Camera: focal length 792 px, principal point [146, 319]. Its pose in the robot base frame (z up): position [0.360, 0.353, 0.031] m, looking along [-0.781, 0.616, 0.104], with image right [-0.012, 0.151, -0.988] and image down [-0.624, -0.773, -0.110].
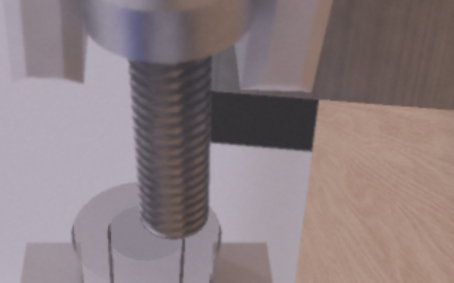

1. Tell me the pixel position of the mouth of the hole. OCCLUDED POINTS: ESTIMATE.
[146, 231]
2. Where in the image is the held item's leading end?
[174, 216]
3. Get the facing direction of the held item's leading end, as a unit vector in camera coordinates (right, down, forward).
[0.05, 0.61, 0.79]
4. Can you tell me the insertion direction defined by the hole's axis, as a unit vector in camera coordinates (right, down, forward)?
[0.00, 0.62, 0.78]
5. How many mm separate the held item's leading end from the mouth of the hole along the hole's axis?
0.3 mm
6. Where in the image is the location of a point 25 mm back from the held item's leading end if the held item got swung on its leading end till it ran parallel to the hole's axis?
[182, 11]
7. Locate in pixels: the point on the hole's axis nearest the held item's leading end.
[146, 229]
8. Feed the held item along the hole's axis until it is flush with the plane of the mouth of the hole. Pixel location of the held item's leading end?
[174, 218]
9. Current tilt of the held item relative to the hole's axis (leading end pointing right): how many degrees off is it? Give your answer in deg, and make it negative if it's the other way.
2.8
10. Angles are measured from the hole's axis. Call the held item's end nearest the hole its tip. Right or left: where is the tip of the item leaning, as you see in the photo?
right
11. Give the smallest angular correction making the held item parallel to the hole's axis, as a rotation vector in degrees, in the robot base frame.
[0, 3, 1]
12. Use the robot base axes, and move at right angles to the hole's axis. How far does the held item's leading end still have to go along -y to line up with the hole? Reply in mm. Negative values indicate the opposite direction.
2.6
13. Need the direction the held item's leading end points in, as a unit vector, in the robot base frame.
[-1.00, 0.02, -0.03]
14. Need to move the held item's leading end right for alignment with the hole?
No
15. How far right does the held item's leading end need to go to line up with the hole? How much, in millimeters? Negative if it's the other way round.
-3.1
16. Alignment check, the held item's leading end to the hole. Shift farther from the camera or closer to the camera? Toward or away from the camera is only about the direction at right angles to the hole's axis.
Closer
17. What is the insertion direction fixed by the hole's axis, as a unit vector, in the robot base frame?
[-1.00, 0.00, 0.01]
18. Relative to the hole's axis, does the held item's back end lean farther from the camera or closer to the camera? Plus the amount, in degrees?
Closer, 0.9°
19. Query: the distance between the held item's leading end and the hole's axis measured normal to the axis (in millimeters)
3.9 mm
